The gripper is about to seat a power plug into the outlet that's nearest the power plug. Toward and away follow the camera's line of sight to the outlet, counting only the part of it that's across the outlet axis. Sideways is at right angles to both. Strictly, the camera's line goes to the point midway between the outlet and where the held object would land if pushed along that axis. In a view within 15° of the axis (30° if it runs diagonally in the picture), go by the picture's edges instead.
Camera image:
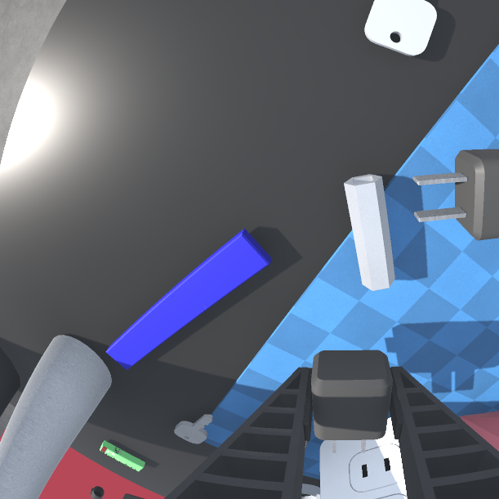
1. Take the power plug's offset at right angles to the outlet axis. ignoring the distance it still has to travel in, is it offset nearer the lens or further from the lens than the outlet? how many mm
nearer the lens, 1.0 mm
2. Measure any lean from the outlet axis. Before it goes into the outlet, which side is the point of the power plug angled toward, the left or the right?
It's angled toward the left.
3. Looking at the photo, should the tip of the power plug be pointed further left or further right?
It should be pointed further right.
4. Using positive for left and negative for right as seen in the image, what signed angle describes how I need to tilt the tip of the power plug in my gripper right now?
-28°
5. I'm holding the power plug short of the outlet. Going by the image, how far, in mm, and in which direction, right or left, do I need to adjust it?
1.5 mm, right
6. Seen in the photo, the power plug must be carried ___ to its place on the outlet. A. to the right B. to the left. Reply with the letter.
A
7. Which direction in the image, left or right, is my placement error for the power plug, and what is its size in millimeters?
Left, 1.5 mm
